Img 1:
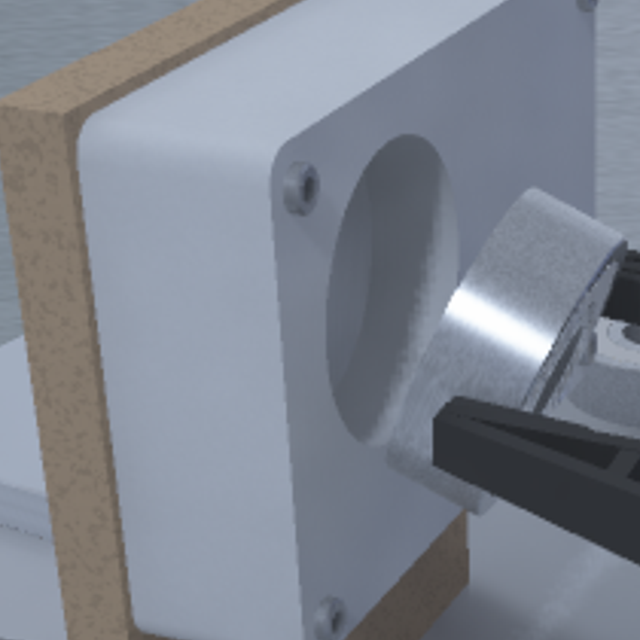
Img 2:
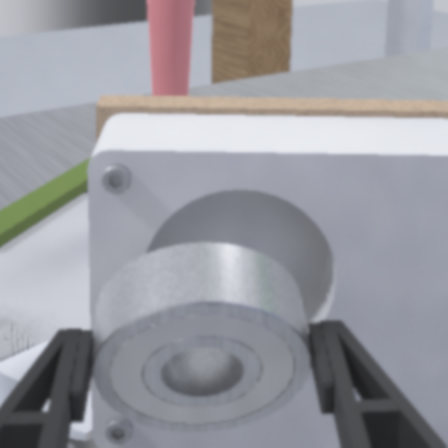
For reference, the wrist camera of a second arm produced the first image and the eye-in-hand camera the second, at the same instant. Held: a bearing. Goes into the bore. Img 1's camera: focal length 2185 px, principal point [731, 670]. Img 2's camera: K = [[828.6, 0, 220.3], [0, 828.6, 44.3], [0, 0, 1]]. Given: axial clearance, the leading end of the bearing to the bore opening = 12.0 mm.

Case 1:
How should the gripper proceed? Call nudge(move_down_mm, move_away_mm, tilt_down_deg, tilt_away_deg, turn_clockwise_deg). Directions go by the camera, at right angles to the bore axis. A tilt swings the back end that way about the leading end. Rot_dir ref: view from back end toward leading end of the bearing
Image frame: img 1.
nudge(-3.0, 6.8, -19, -13, 0)
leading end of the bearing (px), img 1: [463, 329]
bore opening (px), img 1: [396, 292]
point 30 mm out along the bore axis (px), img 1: [628, 330]
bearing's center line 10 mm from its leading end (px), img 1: [538, 370]
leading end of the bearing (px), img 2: [199, 312]
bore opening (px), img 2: [239, 280]
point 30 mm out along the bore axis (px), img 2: [244, 373]
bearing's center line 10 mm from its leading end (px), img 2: [201, 361]
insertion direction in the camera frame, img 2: [-0.01, -0.21, 0.98]
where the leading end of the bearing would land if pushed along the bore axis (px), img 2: [200, 279]
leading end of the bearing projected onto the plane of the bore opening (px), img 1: [369, 313]
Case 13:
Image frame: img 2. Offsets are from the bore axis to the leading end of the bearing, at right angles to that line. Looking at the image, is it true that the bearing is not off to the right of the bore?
Yes
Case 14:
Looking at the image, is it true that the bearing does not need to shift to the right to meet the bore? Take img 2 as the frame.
No
